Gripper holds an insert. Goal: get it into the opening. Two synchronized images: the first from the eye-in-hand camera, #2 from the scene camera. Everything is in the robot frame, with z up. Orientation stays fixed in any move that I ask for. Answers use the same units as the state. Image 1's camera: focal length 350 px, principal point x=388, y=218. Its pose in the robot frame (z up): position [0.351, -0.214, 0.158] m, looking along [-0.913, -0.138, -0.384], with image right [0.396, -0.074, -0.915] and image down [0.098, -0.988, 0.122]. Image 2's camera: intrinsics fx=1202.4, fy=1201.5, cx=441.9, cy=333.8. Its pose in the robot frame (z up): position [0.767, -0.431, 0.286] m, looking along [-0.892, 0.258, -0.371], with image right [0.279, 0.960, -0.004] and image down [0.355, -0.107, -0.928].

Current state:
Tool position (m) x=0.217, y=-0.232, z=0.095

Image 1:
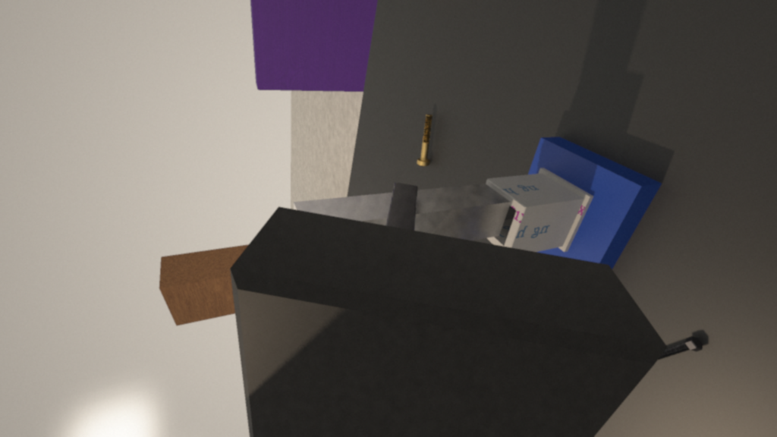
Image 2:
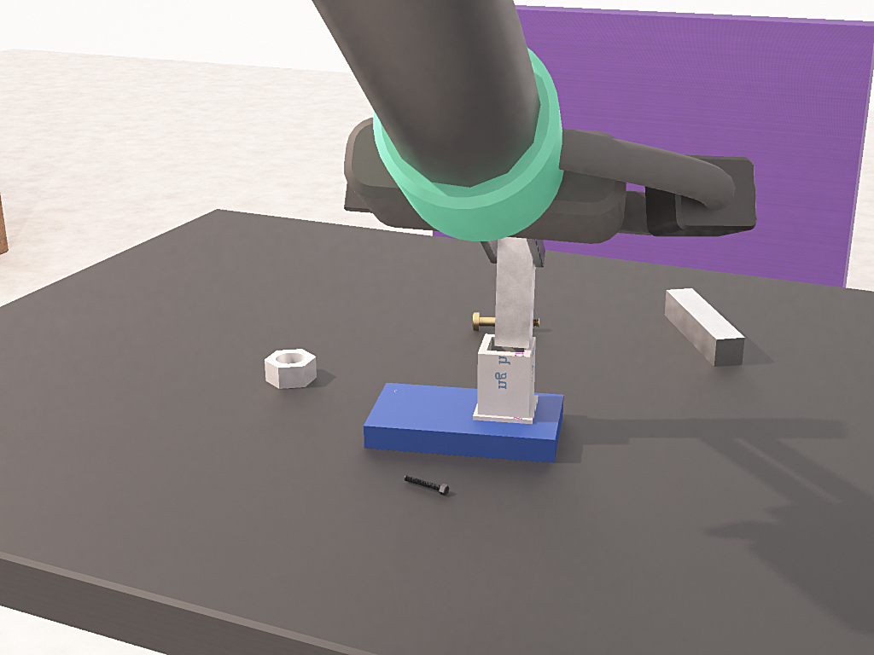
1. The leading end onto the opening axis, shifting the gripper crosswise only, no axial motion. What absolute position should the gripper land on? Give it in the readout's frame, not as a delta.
x=0.218, y=-0.236, z=0.095
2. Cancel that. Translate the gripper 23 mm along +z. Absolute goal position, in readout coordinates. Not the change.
x=0.217, y=-0.232, z=0.118
